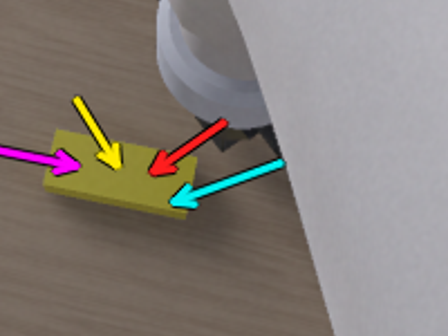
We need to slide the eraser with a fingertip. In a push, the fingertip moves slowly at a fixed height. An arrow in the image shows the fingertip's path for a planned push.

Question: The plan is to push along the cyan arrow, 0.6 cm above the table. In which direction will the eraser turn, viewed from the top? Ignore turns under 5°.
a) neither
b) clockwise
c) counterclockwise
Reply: b
